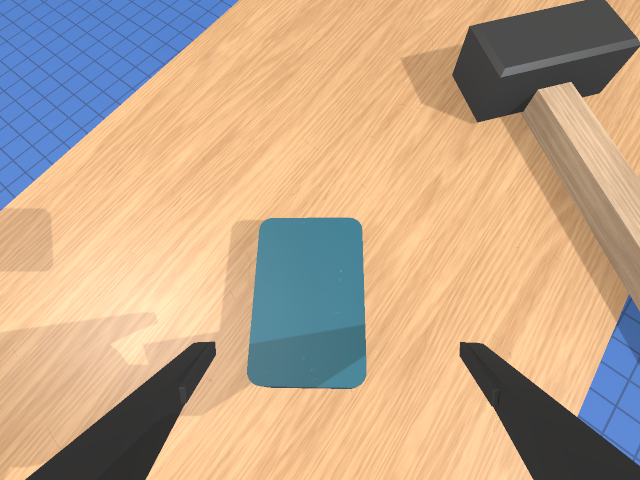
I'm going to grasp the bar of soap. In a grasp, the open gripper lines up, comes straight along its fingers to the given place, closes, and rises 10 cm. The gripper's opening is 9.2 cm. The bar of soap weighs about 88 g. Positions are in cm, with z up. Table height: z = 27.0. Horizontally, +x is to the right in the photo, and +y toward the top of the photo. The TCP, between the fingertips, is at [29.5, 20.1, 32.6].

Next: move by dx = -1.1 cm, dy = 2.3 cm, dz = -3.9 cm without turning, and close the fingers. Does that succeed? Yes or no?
Yes

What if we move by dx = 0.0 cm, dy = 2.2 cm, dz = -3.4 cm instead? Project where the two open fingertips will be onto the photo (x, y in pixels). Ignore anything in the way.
[241, 310] and [431, 310]

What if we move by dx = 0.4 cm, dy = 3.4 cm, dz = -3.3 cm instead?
[250, 284] and [436, 284]

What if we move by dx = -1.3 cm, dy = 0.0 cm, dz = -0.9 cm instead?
[191, 350] and [419, 351]

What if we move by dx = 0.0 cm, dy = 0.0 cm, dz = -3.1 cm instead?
[236, 356] and [438, 356]
